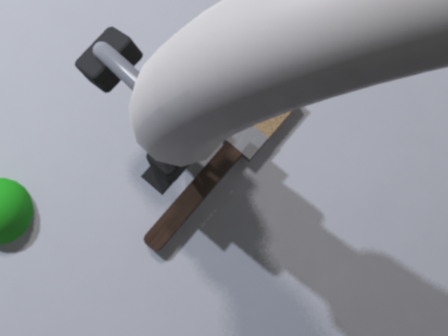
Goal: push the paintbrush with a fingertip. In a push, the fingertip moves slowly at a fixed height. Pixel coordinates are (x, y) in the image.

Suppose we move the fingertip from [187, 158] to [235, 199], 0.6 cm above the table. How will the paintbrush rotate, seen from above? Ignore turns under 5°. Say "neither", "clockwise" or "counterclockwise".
counterclockwise
